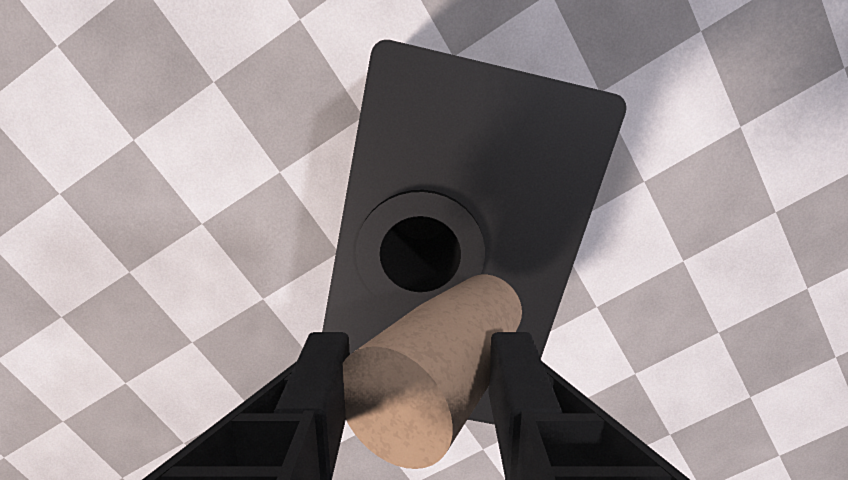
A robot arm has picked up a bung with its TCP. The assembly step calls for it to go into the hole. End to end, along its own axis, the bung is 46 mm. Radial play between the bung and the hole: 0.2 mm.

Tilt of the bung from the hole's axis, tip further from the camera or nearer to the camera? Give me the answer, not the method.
Further
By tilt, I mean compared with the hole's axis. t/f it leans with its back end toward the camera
true
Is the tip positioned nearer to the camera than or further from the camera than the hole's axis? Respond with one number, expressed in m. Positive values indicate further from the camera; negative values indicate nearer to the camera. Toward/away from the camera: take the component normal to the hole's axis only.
+0.010
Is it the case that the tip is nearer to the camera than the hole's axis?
No
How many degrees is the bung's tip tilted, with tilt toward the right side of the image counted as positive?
28°
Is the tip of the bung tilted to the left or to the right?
The tip is tilted to the right.
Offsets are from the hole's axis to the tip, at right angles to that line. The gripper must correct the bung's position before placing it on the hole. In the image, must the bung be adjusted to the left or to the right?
To the left
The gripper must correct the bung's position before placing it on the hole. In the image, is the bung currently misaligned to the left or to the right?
To the right
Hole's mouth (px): (420, 255)
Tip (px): (488, 307)
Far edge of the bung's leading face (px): (490, 338)
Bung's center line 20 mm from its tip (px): (454, 342)
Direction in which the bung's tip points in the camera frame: [0.47, -0.26, 0.84]
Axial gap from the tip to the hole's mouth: 0.015 m
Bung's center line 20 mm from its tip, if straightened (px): (499, 350)
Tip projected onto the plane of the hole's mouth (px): (482, 282)
